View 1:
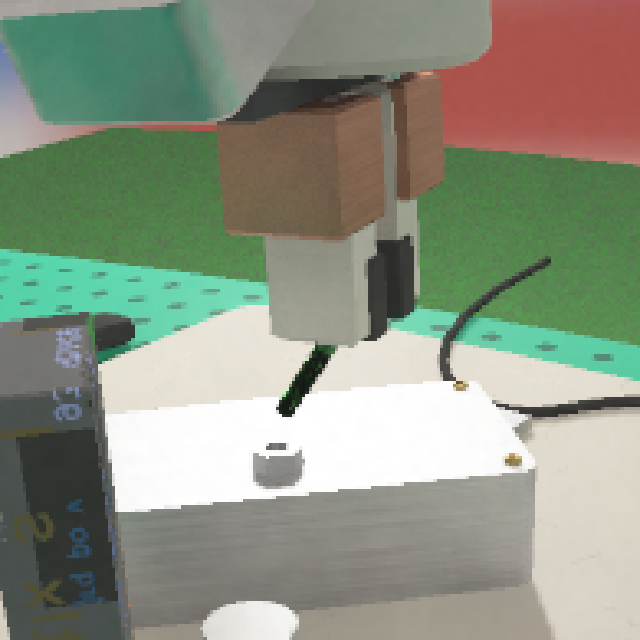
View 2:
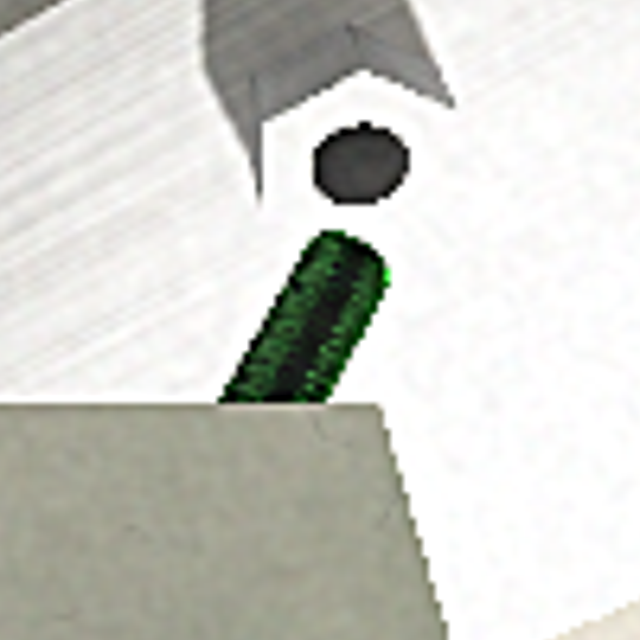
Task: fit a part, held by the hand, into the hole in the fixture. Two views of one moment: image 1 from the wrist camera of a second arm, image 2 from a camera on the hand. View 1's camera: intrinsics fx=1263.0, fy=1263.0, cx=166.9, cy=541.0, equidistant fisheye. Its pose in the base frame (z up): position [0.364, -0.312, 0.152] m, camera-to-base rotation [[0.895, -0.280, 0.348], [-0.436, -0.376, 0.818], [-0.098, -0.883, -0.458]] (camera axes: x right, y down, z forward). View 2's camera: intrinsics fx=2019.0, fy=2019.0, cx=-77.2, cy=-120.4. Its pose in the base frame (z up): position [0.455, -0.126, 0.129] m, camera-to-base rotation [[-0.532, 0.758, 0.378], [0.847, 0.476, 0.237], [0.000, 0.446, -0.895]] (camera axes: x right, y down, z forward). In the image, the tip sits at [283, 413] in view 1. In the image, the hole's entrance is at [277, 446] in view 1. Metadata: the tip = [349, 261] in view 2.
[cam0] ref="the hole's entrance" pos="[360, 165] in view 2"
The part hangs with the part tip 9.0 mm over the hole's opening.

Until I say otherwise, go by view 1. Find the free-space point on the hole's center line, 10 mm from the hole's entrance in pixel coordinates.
[274, 407]
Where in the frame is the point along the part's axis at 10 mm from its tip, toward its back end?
[305, 379]
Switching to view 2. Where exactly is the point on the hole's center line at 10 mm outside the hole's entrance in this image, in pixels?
[396, 272]
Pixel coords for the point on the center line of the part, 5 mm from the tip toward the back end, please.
[313, 327]
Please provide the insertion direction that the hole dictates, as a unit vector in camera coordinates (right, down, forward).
[0.00, -0.45, 0.89]
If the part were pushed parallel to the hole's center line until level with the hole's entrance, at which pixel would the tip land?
[320, 166]
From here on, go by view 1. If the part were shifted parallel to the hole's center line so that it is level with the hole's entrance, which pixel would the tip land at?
[285, 447]
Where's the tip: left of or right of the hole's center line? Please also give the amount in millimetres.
2.0 mm right
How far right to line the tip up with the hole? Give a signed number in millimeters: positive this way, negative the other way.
-2.0
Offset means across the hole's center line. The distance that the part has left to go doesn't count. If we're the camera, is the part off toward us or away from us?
toward us
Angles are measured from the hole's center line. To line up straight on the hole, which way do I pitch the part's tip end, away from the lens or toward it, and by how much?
Toward the lens, 3°
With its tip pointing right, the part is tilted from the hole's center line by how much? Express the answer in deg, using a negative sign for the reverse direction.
-34
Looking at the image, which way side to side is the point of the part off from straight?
Left
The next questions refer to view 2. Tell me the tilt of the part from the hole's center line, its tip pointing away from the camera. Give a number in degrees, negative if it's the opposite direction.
-3
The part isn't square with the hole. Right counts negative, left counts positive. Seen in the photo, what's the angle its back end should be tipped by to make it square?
-34°
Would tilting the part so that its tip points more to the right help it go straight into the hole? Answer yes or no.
no
